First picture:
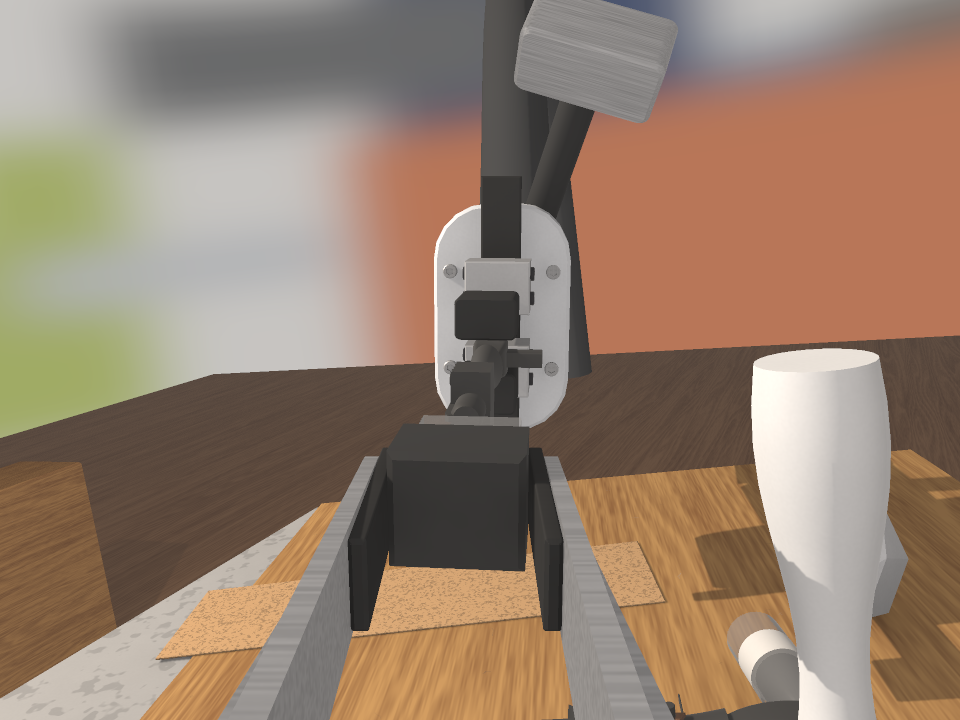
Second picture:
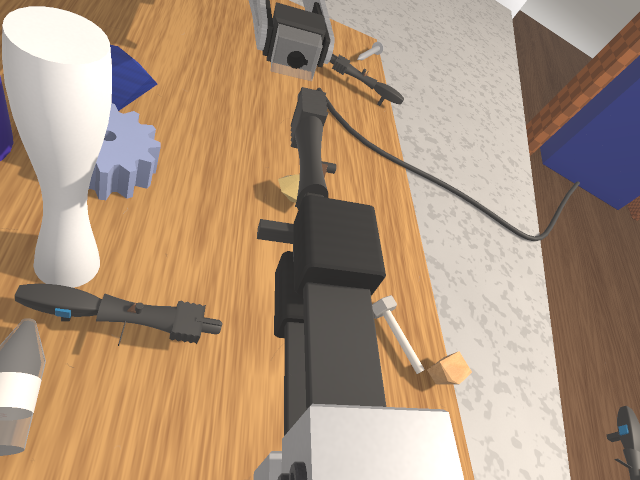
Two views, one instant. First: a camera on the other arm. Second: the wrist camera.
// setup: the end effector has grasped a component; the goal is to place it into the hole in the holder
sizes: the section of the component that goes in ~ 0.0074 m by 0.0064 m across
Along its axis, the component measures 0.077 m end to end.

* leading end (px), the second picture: (307, 95)
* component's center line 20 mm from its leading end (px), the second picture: (308, 132)
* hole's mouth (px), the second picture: (296, 60)
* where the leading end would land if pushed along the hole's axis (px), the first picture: (452, 455)

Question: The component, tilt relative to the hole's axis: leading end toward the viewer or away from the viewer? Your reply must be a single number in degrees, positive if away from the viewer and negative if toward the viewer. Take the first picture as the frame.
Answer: -1
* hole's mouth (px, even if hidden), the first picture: (472, 456)

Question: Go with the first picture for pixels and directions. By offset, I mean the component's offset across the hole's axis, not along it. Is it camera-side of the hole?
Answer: No.

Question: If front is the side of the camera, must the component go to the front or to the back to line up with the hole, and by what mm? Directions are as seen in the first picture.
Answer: To the front, 1 mm.
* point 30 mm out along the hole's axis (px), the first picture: (487, 407)
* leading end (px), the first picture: (466, 419)

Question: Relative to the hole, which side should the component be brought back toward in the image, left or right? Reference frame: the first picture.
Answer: Right
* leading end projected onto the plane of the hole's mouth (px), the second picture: (305, 62)
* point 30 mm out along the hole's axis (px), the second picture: (297, 107)
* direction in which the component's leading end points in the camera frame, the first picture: [-0.09, 0.19, -0.98]
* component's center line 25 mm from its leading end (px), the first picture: (478, 389)
